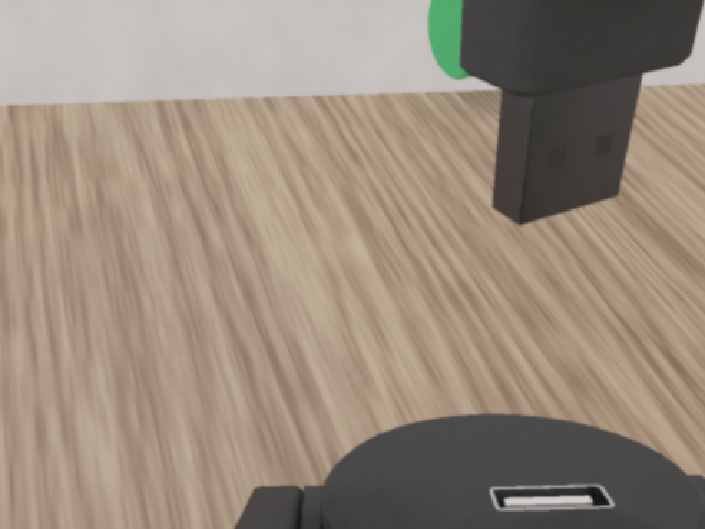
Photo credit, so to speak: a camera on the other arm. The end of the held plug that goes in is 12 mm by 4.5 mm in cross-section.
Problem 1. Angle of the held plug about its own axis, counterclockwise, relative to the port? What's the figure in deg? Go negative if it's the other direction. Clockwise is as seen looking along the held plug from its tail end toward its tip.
27
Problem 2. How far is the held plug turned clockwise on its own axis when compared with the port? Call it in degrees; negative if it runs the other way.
-27
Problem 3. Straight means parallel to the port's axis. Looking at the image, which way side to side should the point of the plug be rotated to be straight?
Right
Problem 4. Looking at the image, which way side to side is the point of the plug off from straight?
Left
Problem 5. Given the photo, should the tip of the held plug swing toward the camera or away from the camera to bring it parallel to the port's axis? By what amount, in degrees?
Toward, 19 deg
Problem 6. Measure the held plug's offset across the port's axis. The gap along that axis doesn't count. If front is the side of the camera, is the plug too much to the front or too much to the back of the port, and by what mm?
Too much to the back, 0.8 mm.
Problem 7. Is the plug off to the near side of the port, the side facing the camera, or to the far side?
far
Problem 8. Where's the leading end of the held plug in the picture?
(555, 203)
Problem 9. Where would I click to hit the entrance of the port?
(550, 497)
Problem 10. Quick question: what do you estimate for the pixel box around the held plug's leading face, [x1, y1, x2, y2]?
[490, 181, 619, 227]
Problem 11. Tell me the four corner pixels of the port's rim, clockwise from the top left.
(491, 489), (599, 486), (612, 506), (499, 509)
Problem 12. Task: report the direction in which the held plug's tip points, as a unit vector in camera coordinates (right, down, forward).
[0.02, 0.74, 0.67]
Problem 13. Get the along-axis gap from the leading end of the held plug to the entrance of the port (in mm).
31.1 mm
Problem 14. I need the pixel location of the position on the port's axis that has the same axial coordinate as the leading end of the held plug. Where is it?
(574, 204)
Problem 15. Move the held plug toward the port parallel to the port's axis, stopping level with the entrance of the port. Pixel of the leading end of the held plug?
(535, 492)
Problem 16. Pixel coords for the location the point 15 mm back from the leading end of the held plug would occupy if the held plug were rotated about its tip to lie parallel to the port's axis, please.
(568, 24)
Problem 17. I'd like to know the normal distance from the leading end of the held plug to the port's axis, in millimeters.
1.9 mm
